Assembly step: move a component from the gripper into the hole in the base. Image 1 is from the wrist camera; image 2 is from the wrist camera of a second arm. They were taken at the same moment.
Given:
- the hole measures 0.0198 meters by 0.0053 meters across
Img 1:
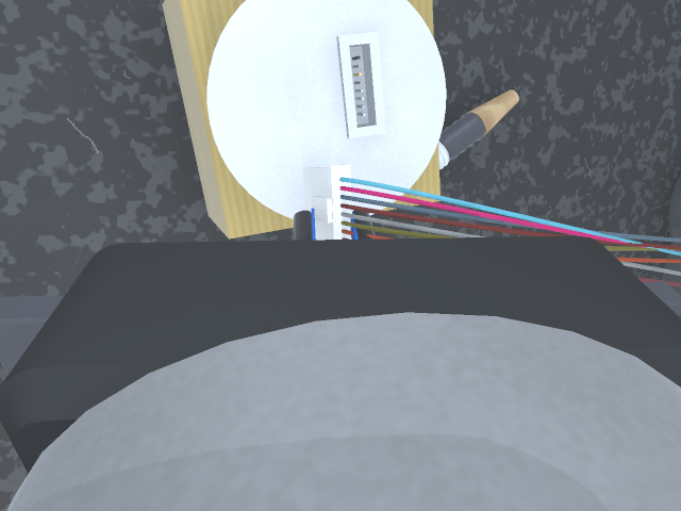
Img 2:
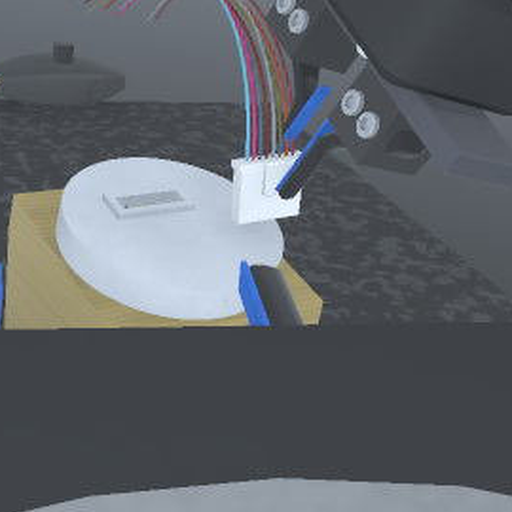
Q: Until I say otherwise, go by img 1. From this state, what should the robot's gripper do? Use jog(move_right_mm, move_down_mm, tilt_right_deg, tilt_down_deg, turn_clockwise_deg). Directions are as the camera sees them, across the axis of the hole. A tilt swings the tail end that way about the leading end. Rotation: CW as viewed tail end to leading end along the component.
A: jog(14.2, -29.2, -13, 7, -7)
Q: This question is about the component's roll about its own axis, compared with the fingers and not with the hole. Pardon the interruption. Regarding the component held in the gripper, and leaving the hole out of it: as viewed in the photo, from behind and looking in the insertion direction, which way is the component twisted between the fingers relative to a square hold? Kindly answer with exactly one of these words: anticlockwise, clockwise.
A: anticlockwise
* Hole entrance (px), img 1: [363, 86]
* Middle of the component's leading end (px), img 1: [312, 203]
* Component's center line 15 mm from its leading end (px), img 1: [337, 208]
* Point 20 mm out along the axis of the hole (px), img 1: [389, 85]
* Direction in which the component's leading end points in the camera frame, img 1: [-0.45, -0.18, 0.87]
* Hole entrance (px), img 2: [150, 199]
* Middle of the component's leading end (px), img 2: [264, 217]
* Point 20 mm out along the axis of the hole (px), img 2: [165, 136]
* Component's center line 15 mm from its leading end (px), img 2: [269, 166]
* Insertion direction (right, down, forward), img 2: [-0.20, 0.73, 0.65]
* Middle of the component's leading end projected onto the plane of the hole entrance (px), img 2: [262, 223]
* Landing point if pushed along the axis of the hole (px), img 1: [310, 202]
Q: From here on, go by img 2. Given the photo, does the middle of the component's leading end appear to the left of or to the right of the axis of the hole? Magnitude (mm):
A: Right, 32.2 mm
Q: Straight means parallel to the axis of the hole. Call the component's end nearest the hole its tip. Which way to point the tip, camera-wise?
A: Away from the camera.
